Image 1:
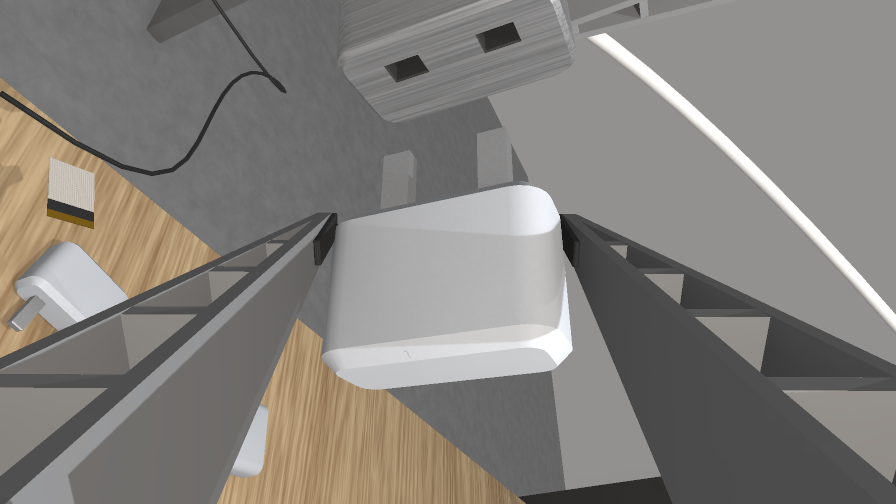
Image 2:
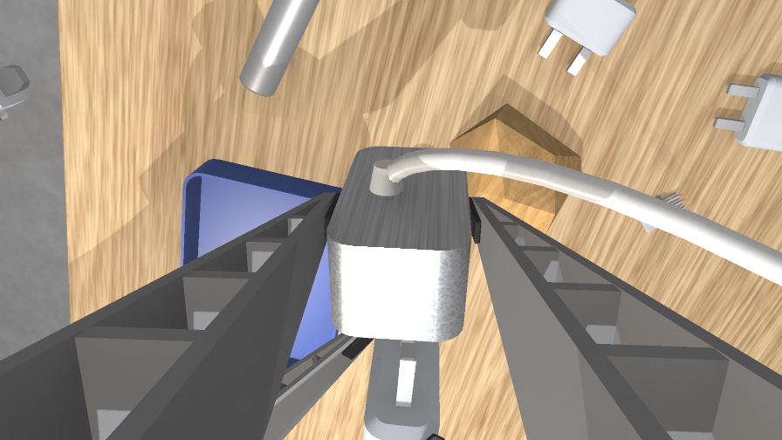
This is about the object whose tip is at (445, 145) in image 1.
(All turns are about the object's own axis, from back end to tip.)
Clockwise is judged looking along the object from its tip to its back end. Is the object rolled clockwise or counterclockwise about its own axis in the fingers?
clockwise

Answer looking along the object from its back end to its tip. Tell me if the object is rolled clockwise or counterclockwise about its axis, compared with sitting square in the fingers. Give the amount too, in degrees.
counterclockwise, 22°

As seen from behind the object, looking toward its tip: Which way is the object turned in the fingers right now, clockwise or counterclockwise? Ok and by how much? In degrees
counterclockwise, 22°

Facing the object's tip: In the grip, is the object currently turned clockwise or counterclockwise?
clockwise
